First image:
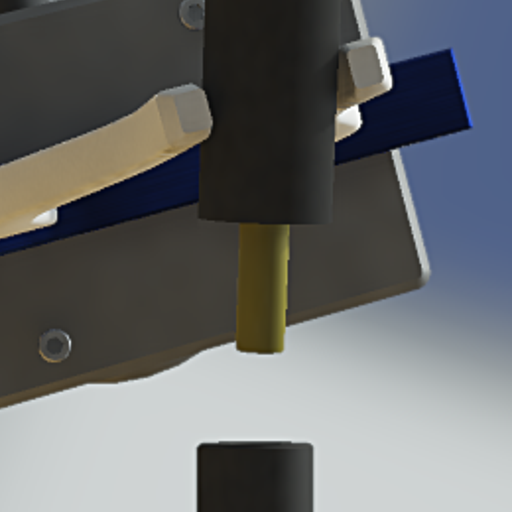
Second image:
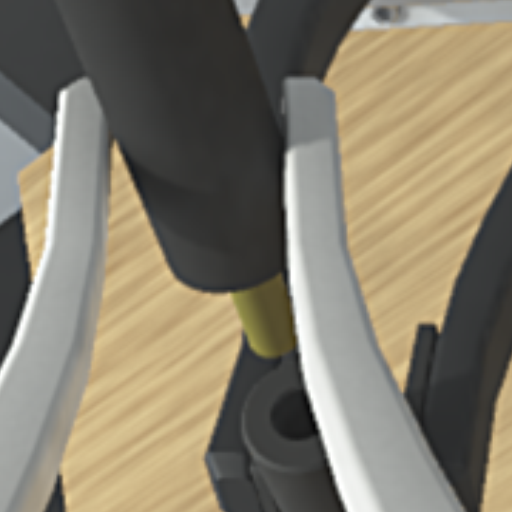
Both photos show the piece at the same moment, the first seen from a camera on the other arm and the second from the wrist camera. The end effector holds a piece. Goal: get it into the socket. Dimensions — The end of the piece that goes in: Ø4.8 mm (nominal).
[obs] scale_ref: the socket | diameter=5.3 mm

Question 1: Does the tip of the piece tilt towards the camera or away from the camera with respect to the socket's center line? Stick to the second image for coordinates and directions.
Towards
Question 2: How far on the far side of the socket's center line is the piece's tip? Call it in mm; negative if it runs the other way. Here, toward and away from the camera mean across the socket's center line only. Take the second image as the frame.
2
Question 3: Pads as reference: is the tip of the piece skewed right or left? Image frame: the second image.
Right
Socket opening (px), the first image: [255, 443]
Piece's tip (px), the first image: [259, 350]
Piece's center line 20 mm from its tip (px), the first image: [267, 145]
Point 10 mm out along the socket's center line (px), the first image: [255, 342]
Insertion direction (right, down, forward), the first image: [0.00, 1.00, 0.01]
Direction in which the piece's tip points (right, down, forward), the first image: [-0.04, 0.99, 0.16]
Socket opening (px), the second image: [300, 412]
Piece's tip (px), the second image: [276, 337]
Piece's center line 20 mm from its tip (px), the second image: [214, 176]
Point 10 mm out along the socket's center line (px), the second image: [273, 354]
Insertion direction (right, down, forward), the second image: [0.28, 0.70, 0.66]
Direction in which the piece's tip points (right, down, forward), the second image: [0.28, 0.79, 0.54]
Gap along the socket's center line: 9 mm
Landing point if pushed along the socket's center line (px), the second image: [300, 390]
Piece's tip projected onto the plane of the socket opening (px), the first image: [259, 443]
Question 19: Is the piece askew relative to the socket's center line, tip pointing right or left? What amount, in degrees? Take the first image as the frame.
2° left
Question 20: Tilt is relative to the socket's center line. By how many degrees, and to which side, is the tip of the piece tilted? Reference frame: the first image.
2° to the left
